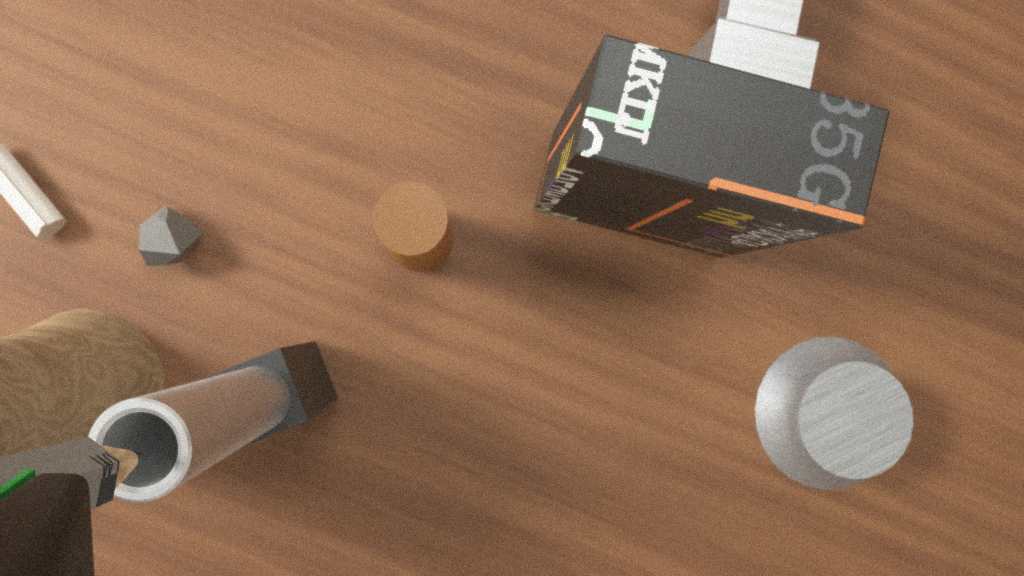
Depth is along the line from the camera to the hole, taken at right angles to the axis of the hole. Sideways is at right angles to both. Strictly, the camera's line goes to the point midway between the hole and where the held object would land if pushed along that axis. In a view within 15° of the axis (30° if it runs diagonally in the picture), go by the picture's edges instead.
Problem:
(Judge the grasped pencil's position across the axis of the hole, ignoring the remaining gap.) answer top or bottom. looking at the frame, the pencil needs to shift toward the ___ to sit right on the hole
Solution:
top
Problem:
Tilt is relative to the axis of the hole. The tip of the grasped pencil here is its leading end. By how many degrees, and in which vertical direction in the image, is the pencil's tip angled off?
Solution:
2° down
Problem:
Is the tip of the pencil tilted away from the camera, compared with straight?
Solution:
Yes
